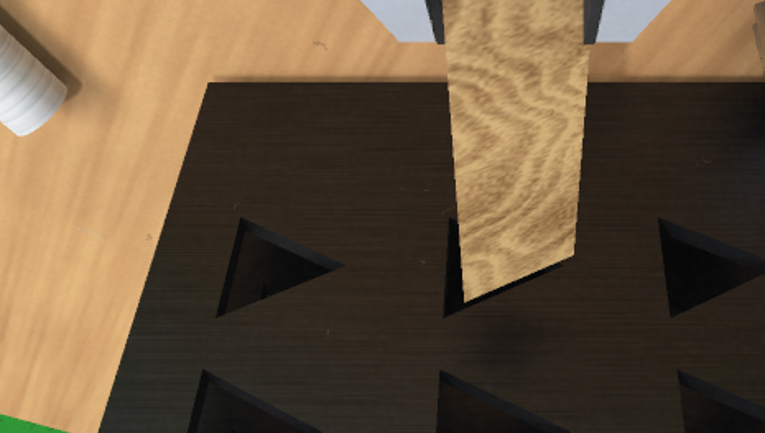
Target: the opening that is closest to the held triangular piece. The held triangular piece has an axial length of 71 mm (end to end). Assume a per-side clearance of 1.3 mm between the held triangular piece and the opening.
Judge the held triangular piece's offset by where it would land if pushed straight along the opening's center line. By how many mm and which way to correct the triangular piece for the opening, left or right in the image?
3 mm left
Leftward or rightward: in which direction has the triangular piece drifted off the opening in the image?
Rightward
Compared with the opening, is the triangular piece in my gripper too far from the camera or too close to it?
It's too close to the camera.
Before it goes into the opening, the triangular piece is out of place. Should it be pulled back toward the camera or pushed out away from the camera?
Pushed out
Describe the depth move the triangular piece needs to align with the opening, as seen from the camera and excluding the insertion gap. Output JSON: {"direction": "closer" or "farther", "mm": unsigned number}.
{"direction": "farther", "mm": 9}
